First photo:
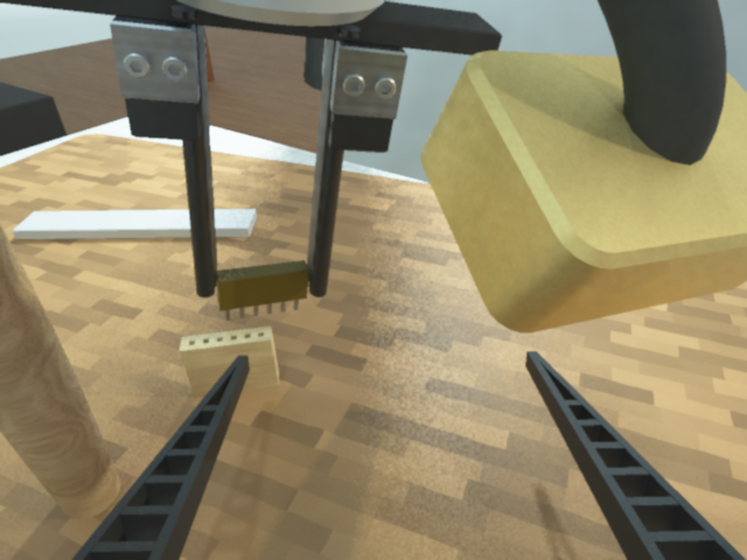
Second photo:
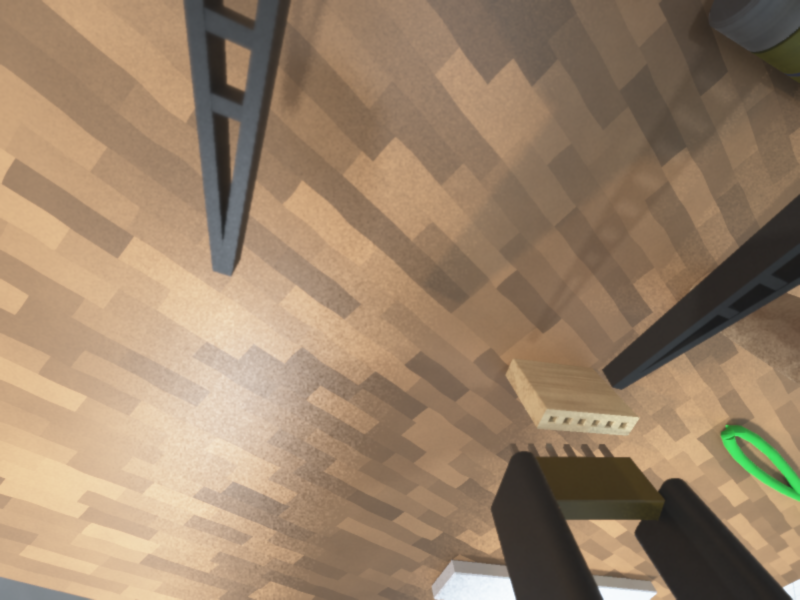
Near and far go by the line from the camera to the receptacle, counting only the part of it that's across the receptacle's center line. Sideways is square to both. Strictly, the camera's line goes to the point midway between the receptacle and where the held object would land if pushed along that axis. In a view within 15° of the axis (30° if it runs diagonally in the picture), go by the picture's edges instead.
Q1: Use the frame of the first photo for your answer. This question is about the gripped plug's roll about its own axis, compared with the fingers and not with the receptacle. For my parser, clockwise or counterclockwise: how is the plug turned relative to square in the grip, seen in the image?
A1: counterclockwise

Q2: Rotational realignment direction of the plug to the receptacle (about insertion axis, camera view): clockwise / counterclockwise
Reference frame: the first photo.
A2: clockwise

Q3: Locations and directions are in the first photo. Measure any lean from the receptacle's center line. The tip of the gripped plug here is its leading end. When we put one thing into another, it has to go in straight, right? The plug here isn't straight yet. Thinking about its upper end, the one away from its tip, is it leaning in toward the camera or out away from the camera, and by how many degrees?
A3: In toward the camera, 7.4 degrees.

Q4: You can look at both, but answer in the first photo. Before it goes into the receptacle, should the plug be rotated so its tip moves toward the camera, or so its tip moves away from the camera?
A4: It should be rotated so its tip moves toward the camera.

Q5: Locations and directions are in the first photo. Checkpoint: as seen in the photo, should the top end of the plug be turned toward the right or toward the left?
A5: left

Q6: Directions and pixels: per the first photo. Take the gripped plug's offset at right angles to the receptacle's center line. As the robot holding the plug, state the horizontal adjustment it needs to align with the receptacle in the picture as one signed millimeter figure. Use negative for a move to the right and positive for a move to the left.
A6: +14.7 mm

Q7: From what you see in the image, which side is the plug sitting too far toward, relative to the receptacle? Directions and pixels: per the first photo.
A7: The right
